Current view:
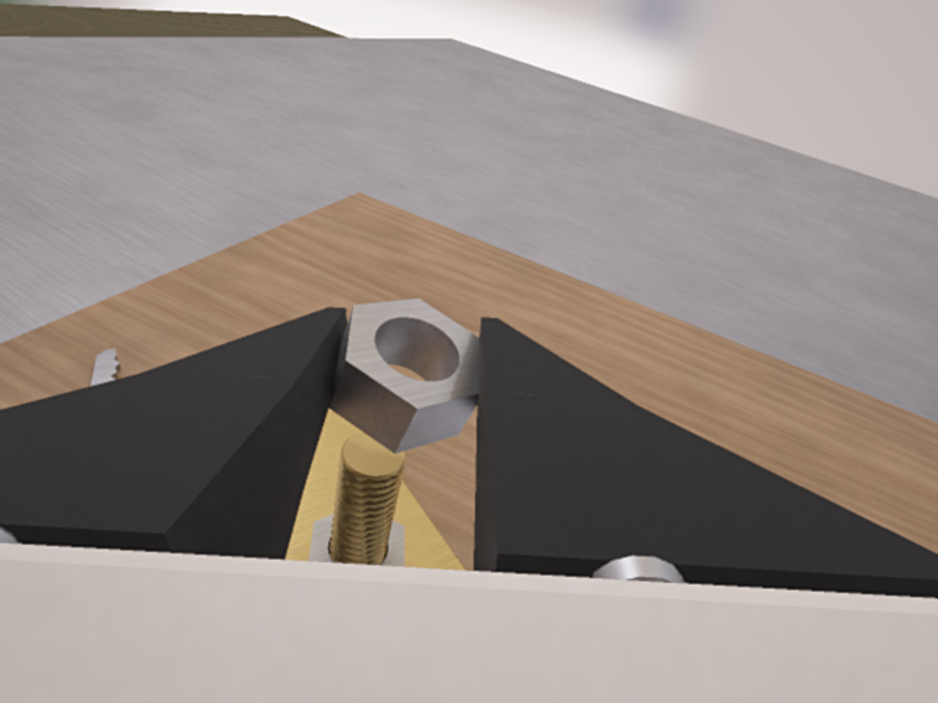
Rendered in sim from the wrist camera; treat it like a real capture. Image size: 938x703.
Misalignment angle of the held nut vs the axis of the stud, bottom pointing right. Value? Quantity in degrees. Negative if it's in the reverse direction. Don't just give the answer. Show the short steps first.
Bottom at (396, 394)
10 mm back along its center line: (417, 348)
If it were straight, that would be at (406, 341)
The difference has a component of 12.2 px right
At about 7.19 px/mm, that's 12.2 / 7.19 = 1.7 mm
Its rear end leans asin(1.7 / 10) = 10° that way, so its bottom points left
Answer: -10
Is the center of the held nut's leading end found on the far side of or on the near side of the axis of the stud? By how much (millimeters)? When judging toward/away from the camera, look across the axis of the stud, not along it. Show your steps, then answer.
Bottom at (396, 394), stud at (374, 452)
Gap along the axis ≈ 19.6 mm
Pushed straight on, it lands at (380, 481)
Its miss has a component of 27.7 px to the near side
Scale that way ≈ 4.33 px/mm
Offset = 27.7 / 4.33 = 6.4 mm
Answer: near side, 6.4 mm
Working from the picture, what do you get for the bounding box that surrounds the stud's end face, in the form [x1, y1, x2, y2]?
[341, 429, 405, 477]
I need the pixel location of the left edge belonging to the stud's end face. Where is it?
(341, 447)
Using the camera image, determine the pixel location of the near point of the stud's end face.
(369, 476)
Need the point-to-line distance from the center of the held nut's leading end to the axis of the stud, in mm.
6.7 mm
